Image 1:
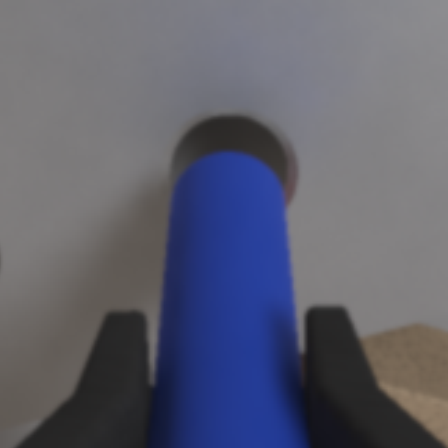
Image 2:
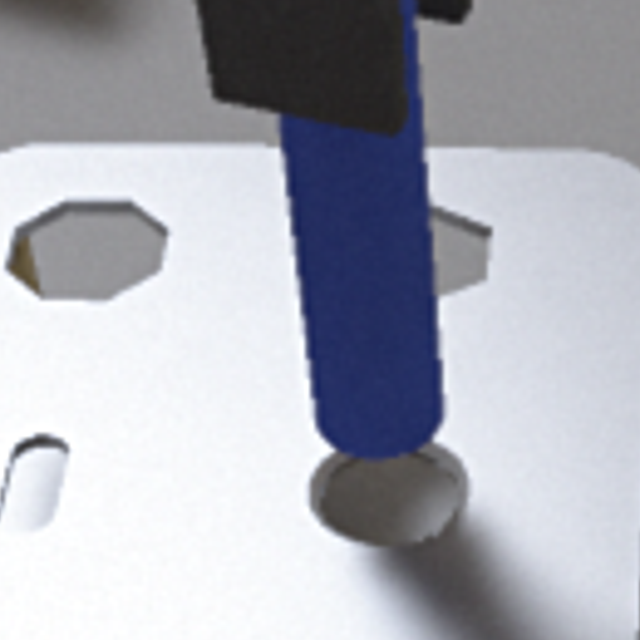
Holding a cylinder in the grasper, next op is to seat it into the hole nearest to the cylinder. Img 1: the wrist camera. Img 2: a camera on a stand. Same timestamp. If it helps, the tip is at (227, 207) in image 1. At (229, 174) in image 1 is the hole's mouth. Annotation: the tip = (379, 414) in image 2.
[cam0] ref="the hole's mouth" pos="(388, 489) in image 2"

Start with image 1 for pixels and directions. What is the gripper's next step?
It's lined up and straight, so push it straight in.
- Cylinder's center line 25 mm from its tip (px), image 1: (227, 281)
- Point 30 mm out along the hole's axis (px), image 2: (370, 309)
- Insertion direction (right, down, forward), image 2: [0.03, 0.62, 0.79]
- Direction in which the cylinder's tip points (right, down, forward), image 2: [0.03, 0.62, 0.79]
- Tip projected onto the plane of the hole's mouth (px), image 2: (387, 490)
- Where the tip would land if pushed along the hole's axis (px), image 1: (227, 174)
